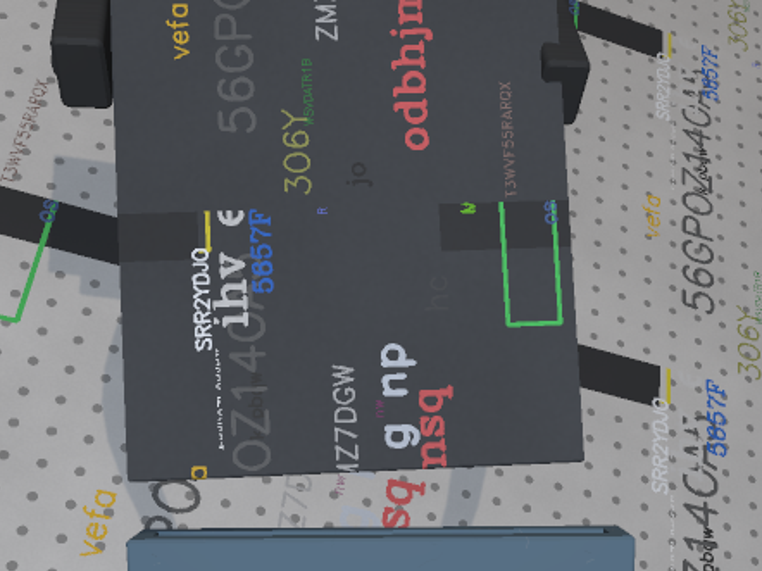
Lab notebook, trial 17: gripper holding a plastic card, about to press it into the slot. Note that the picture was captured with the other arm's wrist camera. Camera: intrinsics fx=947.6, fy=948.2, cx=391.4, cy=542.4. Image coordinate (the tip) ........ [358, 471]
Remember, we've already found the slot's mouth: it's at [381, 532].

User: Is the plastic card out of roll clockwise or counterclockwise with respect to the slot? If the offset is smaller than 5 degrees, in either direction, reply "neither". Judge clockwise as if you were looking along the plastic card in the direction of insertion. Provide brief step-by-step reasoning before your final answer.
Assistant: Across its tip, its midline runs from [140, 481] to [572, 462]
Matched to the slot, that would run from [142, 482] to [574, 461]
So it's rolled about 2° counterclockwise
Answer: neither

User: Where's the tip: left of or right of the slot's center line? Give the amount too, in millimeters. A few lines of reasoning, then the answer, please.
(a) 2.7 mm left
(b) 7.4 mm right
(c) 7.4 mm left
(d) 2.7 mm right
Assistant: Tip at [358, 471], slot at [381, 532]
Gap along the axis ≈ 8.0 mm
Pushed straight in, it lands at [359, 538]
Its miss has a component of 22.3 px left
Scale that way ≈ 8.18 px/mm
Offset = 22.3 / 8.18 = 2.7 mm
Answer: a

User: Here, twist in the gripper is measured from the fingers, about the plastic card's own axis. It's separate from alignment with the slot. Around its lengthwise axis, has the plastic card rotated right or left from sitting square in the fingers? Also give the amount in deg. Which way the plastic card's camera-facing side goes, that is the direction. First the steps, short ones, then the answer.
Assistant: Across its tip, its midline runs from [140, 481] to [572, 462]
Square in the fingers, that would run from [136, 479] to [566, 465]
So it's rolled about 6° left
Answer: 6 degrees left

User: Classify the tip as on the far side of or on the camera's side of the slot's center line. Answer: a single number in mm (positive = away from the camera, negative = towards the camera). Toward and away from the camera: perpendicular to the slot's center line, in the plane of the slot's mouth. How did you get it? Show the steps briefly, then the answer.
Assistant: Tip at [358, 471], slot at [381, 532]
Gap along the axis ≈ 8.0 mm
Pushed straight in, it lands at [359, 538]
Its miss has a component of 5.9 px towards the camera
Scale that way ≈ 1.47 px/mm
Offset = 5.9 / 1.47 = 4.0 mm
Answer: -4.0

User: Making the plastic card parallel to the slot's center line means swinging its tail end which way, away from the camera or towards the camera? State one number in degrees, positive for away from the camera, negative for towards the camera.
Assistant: -14

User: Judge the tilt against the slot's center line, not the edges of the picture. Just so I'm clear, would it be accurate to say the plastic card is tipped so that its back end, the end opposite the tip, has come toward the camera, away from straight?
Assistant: No

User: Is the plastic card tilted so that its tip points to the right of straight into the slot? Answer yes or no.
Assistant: yes

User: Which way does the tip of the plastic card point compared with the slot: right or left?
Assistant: Right

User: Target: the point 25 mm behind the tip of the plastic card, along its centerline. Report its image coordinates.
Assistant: [348, 264]

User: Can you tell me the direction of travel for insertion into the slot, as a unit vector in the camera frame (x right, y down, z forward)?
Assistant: [0.01, 0.98, 0.19]

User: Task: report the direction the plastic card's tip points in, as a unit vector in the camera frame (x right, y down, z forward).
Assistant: [0.05, 1.00, -0.05]

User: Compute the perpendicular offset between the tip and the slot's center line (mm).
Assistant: 4.9
